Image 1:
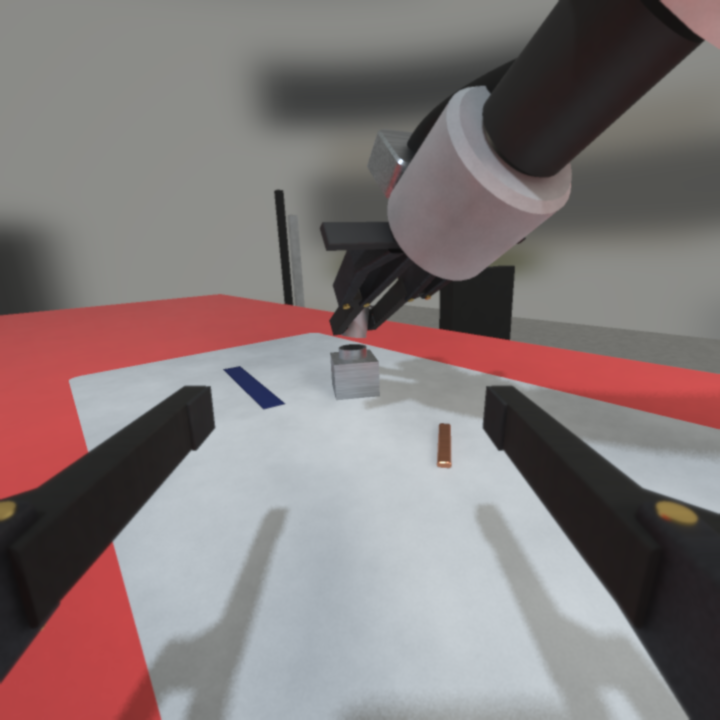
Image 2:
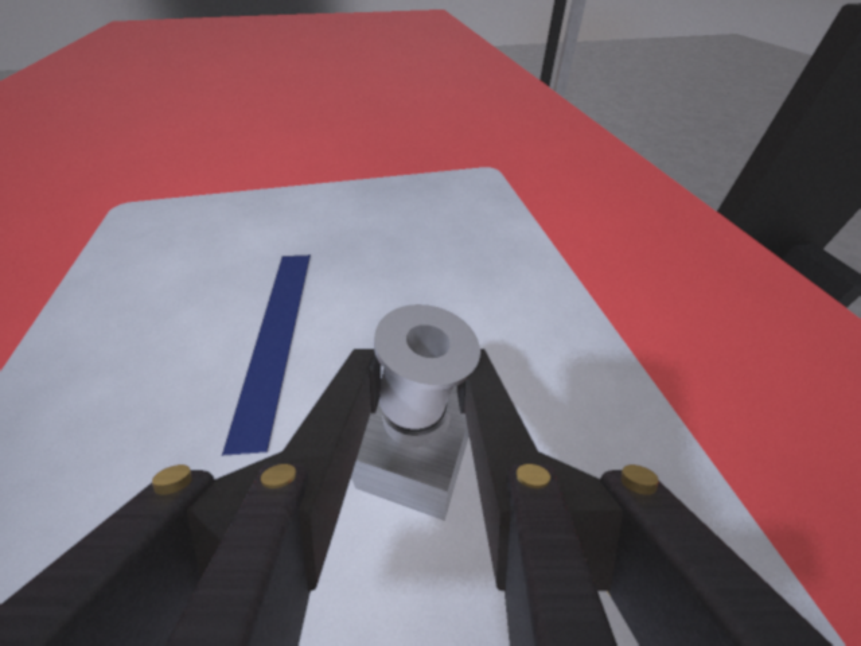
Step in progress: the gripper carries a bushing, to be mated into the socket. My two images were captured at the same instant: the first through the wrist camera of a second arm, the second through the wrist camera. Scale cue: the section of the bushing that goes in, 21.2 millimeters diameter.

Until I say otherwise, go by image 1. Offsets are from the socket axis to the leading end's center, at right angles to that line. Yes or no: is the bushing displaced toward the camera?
Yes
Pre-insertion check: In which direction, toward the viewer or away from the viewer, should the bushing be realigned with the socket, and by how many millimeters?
Away from the viewer, 4.3 mm
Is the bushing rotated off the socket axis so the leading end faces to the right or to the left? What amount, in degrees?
9° left
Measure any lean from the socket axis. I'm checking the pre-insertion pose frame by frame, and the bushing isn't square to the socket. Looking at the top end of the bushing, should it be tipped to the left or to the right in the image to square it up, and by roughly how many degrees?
To the left, about 9°
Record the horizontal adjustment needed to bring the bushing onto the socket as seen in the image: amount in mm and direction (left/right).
1.3 mm left
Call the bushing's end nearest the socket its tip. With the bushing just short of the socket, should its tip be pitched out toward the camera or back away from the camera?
Back away from the camera
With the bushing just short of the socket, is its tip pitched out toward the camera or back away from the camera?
Out toward the camera
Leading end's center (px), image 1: (353, 336)
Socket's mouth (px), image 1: (352, 347)
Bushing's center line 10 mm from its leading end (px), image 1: (354, 324)
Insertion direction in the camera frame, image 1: [0.04, 0.96, 0.27]
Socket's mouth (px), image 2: (415, 403)
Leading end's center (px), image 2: (412, 398)
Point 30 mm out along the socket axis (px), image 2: (412, 347)
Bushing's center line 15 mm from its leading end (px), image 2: (420, 369)
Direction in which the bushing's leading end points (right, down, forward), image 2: [-0.19, 0.70, 0.69]
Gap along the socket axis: 10.3 mm
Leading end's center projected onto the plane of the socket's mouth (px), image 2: (413, 414)
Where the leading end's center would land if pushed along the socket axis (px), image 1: (354, 348)
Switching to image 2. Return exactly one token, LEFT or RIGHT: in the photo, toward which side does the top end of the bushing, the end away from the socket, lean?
RIGHT
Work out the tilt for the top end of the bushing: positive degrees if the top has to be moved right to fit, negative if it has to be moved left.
-11°
